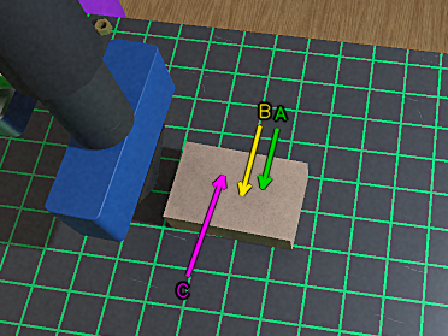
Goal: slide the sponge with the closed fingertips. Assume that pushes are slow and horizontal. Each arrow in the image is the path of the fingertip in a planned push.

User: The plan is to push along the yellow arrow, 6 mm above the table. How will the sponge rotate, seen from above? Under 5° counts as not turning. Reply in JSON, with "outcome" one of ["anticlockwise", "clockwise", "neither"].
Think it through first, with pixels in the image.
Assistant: The push goes from [259, 127] to [242, 193].
In the image, it goes mostly down.
The center of mass is at [238, 195]. Projected to the push's height, it's at [240, 199].
The push's line passes through the center of mass.
Pushing down, through the center of mass, slides it with almost no turn.
Answer: {"outcome": "neither"}
